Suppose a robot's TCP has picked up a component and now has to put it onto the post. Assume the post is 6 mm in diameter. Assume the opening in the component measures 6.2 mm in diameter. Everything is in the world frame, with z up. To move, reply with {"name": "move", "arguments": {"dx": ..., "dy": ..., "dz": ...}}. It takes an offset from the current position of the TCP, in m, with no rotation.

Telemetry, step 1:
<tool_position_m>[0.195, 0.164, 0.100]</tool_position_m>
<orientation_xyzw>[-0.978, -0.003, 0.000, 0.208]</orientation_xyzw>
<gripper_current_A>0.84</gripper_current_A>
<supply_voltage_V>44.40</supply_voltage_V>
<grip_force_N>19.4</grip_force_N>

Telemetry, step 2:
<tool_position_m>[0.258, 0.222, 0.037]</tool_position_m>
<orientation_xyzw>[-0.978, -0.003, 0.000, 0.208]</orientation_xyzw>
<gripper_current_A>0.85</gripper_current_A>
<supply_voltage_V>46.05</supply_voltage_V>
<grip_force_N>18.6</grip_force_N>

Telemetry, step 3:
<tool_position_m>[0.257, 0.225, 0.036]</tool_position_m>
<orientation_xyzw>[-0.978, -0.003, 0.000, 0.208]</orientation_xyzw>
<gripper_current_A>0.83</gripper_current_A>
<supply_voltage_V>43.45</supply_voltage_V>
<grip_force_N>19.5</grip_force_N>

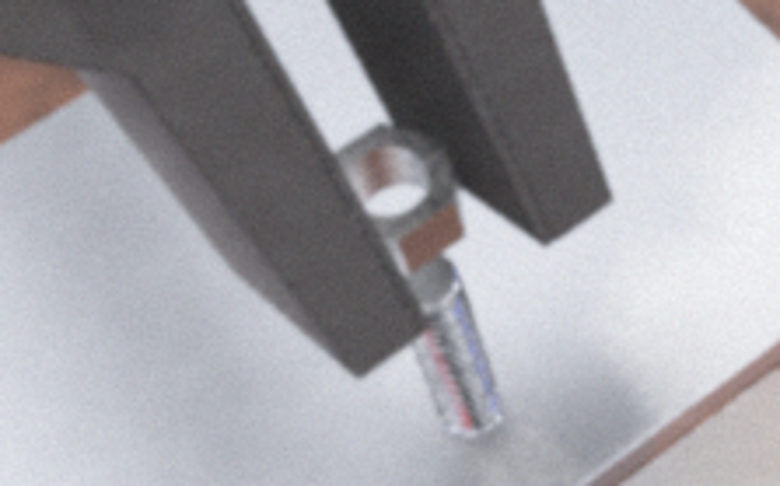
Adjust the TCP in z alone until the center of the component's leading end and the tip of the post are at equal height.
{"name": "move", "arguments": {"dx": 0.000, "dy": 0.000, "dz": -0.009}}
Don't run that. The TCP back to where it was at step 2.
{"name": "move", "arguments": {"dx": 0.001, "dy": -0.003, "dz": 0.001}}
